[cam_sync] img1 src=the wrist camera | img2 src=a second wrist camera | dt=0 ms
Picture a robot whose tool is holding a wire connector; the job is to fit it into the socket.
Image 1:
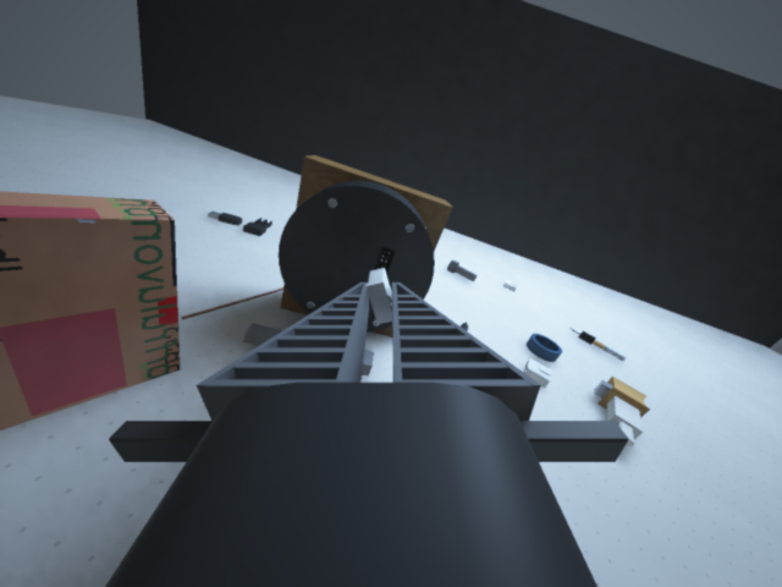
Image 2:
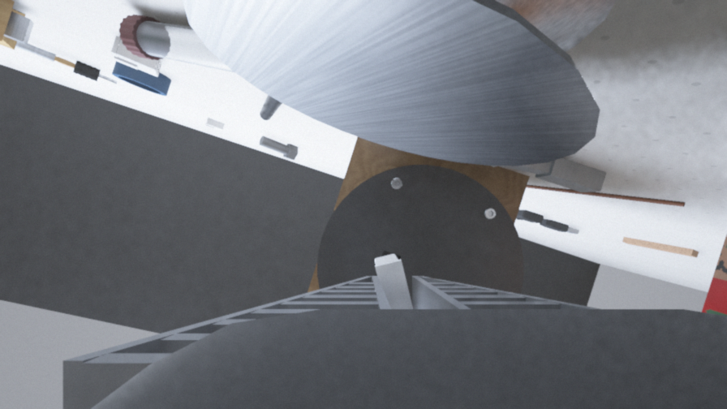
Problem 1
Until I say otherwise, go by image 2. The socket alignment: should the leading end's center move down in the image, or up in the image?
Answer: Down
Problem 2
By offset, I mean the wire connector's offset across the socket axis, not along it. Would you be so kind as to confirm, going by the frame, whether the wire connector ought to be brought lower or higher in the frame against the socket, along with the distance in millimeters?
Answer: Lower, 3 mm
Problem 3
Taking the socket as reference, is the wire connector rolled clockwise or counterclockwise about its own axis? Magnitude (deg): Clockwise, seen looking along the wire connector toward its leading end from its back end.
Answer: Counterclockwise, 31°
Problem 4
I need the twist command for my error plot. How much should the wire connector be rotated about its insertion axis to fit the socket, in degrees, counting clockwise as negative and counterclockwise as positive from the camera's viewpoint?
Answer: -31°
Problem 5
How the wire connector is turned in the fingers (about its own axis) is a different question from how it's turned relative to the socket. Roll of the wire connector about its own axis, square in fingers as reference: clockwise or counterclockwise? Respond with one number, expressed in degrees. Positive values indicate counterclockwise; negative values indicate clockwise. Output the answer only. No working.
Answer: 14
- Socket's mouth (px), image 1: x=383, y=264
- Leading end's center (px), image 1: x=381, y=286
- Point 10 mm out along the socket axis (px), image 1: x=382, y=270
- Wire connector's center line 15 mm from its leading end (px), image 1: x=380, y=299
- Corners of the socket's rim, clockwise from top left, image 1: x=381, y=246, x=395, y=250, x=384, y=280, x=371, y=276
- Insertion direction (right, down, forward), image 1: [0.00, -0.46, 0.89]
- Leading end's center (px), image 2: x=390, y=281
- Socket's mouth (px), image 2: x=385, y=274
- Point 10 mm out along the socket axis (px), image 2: x=387, y=279
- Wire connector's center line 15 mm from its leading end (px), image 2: x=394, y=292
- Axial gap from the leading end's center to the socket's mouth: 26 mm
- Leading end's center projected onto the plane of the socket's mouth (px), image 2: x=386, y=267
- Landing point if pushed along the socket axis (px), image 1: x=382, y=268
